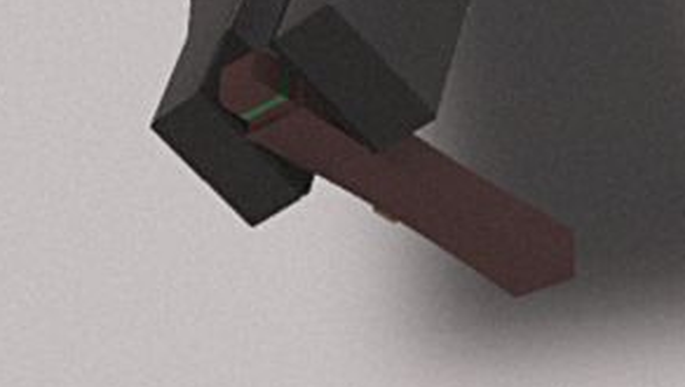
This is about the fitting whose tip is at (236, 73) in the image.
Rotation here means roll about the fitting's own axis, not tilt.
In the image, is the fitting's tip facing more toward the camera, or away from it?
Toward
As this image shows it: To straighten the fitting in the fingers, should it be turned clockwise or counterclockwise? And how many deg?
Counterclockwise, 9 deg
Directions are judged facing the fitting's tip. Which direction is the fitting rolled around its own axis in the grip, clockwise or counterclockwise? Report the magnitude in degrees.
Clockwise, 9 deg
